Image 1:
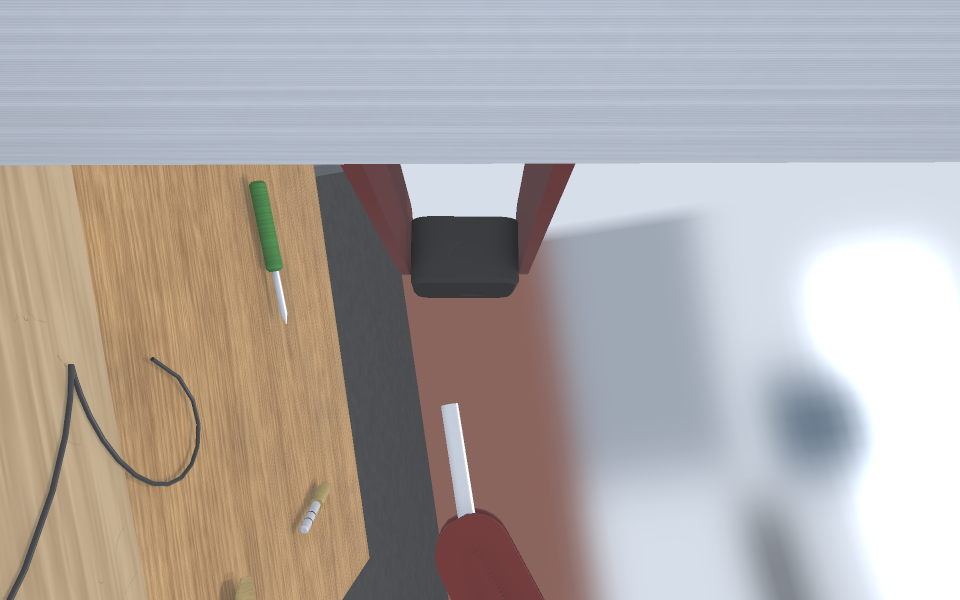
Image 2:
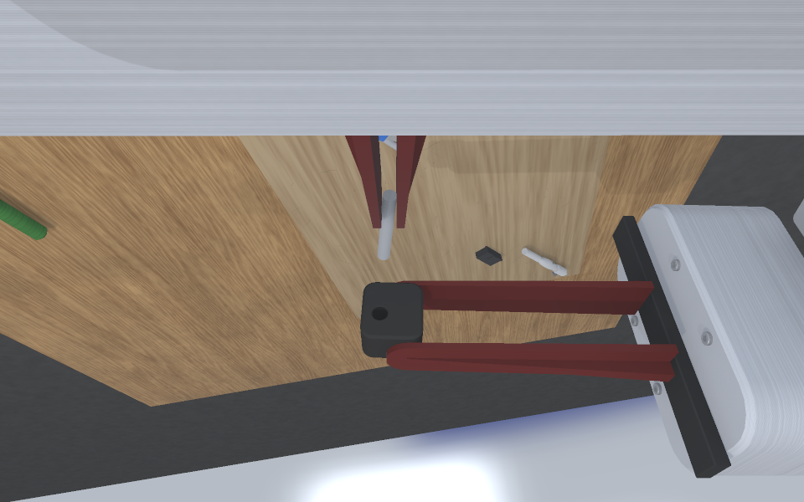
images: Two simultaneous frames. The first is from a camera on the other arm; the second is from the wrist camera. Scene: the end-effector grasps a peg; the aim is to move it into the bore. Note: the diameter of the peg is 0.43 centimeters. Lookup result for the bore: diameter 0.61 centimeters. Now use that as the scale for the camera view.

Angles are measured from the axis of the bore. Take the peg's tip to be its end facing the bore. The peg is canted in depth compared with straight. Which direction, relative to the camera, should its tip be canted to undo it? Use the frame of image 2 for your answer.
Toward the camera

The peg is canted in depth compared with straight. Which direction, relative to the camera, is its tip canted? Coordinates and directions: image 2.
Away from the camera

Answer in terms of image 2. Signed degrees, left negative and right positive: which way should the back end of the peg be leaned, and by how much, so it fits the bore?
-4°

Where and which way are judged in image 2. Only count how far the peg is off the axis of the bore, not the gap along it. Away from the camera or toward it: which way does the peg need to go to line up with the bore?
toward

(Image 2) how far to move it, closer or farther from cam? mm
closer, 5.8 mm
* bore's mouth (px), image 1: (472, 294)
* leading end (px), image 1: (449, 404)
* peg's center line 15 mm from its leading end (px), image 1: (458, 465)
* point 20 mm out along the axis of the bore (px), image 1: (472, 370)
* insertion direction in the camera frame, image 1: [-0.01, -0.99, 0.16]
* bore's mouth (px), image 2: (379, 312)
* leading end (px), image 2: (383, 254)
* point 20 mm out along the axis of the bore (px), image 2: (378, 282)
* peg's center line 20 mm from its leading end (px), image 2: (386, 224)
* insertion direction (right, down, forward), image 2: [-0.01, 0.63, 0.78]
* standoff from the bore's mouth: 28.7 mm
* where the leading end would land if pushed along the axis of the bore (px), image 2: (384, 300)
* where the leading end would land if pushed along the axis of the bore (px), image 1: (449, 292)
